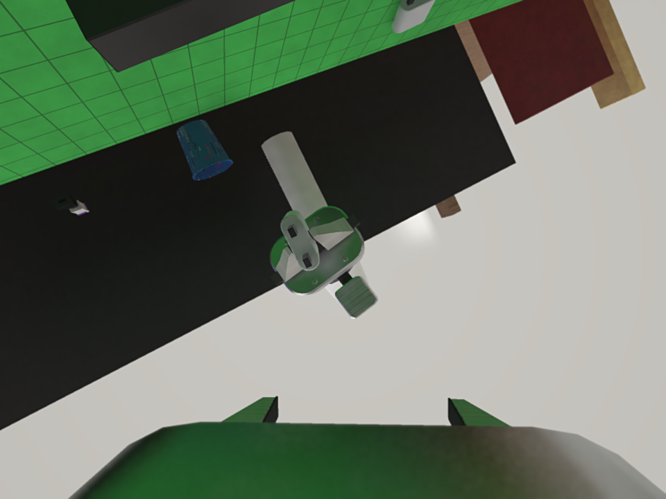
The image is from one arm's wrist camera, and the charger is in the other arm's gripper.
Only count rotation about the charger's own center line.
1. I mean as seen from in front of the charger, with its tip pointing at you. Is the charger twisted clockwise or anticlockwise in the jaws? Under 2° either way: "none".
Clockwise
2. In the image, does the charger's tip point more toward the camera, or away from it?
Toward
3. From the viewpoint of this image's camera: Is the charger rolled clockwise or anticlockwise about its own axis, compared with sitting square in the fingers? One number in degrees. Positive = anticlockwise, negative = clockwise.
-11
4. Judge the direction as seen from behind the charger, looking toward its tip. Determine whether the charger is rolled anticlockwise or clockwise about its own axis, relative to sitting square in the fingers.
Anticlockwise
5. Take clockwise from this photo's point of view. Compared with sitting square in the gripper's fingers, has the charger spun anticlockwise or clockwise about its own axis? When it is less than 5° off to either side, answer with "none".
Clockwise
